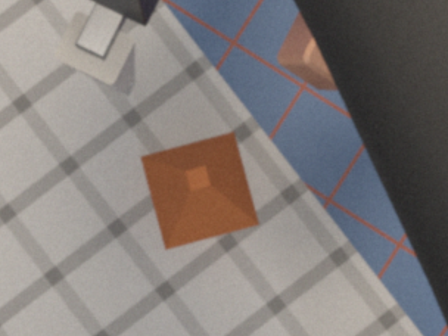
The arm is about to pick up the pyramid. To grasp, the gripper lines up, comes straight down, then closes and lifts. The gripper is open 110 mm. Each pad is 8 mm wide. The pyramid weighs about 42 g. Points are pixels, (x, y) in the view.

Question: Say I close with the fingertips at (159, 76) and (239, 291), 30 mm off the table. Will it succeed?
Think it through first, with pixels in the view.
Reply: Way in: clear.
The fingers overlap it by 17 mm from their tips.
Width at the pads: 23 mm
Once gripped, the pads press on it about 25° from head-on.
Weight: about 42 g
Center of mass: (199, 187), 0 mm horizontally from the middle of where it's gripped
The pads can hold that.
Answer: Yes
